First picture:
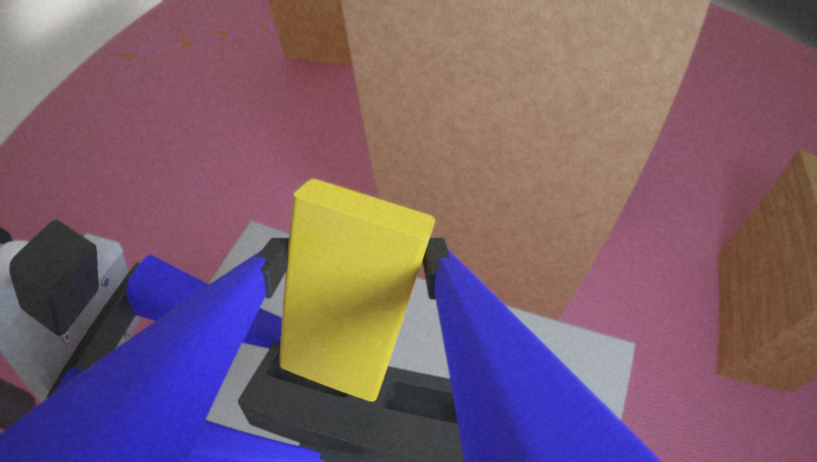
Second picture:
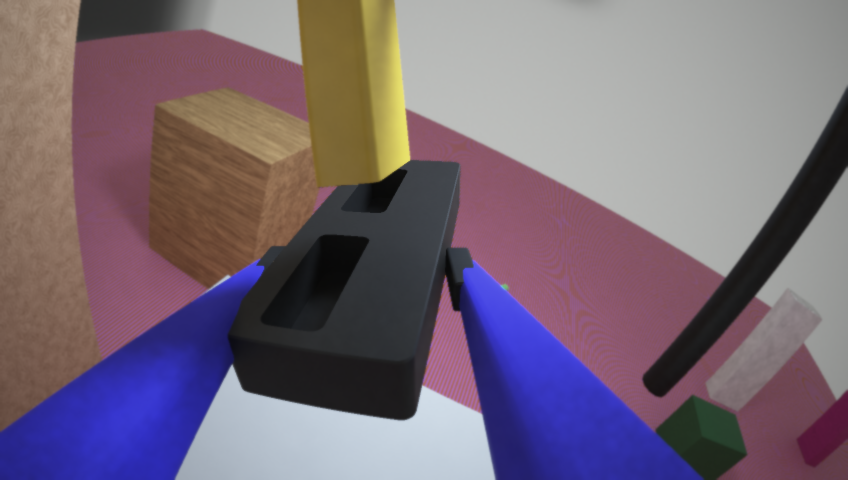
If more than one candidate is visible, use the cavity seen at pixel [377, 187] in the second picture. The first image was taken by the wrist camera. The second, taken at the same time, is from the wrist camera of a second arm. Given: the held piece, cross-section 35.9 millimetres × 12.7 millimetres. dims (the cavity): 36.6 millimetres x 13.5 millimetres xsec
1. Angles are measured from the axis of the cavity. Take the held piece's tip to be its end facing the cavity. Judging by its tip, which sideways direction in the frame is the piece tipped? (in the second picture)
Right
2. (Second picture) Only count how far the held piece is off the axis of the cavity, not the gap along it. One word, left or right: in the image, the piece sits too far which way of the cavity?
left
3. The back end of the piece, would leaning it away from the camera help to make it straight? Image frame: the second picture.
No
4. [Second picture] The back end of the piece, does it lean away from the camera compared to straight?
Yes
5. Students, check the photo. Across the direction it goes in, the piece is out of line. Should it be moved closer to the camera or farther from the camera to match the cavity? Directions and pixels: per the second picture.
Farther
